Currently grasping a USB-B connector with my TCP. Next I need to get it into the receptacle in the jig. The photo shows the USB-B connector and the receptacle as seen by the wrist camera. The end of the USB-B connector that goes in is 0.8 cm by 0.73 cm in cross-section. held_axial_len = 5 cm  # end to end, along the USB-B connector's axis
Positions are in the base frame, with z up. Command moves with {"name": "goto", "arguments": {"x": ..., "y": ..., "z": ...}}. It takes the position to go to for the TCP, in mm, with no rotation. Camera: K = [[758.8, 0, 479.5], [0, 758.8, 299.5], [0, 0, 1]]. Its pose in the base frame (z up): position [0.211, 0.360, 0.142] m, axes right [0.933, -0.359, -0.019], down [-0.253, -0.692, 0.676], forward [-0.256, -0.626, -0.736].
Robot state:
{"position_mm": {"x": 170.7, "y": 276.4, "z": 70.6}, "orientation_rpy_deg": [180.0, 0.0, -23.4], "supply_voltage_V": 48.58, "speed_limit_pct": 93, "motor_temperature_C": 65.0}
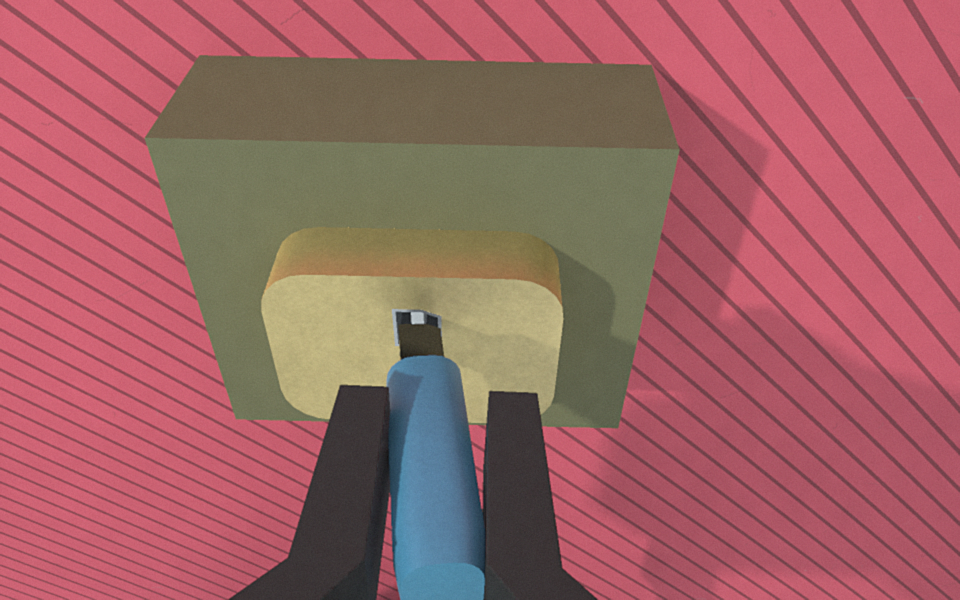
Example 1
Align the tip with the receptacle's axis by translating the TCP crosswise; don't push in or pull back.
{"name": "goto", "arguments": {"x": 169.6, "y": 275.8, "z": 70.6}}
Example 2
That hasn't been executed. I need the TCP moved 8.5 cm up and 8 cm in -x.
{"name": "goto", "arguments": {"x": 90.7, "y": 276.4, "z": 155.6}}
